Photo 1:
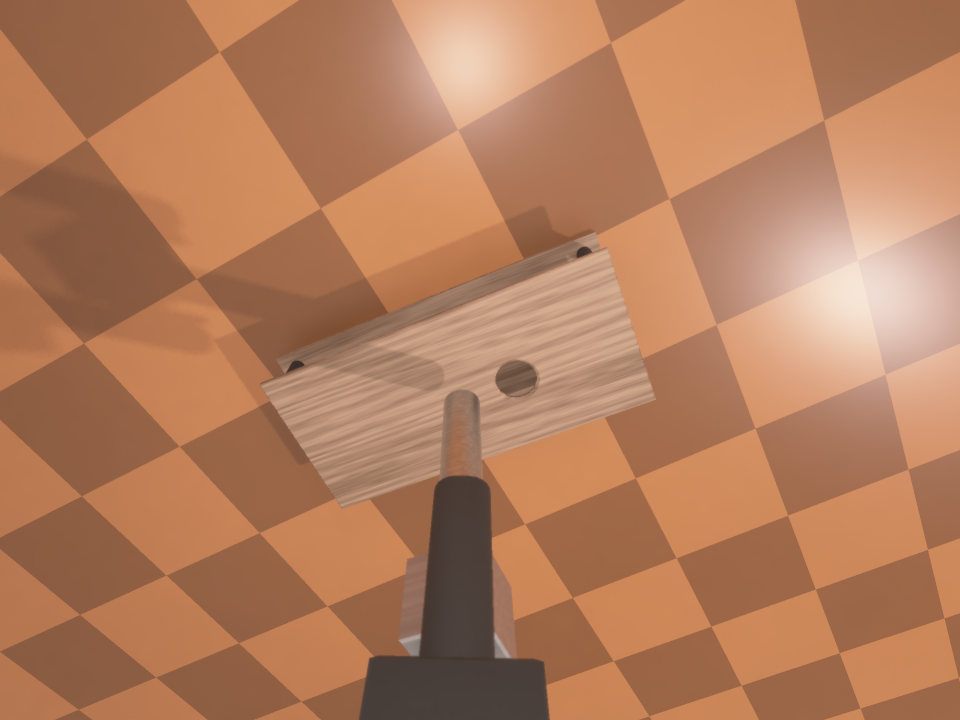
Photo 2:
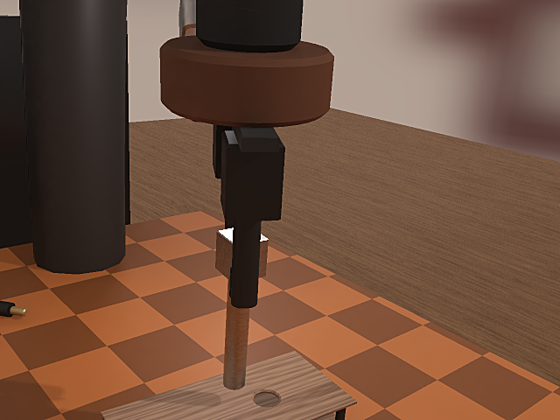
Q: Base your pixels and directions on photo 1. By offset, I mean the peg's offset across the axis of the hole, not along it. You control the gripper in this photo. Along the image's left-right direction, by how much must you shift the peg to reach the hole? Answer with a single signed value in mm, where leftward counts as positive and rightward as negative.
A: -17.4 mm
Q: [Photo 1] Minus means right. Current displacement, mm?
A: 17.4 mm
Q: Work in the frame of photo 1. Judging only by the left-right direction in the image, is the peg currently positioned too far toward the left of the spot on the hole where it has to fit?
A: Yes
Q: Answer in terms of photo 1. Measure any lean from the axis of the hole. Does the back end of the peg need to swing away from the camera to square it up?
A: No
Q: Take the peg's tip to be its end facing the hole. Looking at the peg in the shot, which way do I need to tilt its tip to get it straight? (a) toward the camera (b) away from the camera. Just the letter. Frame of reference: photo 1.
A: b
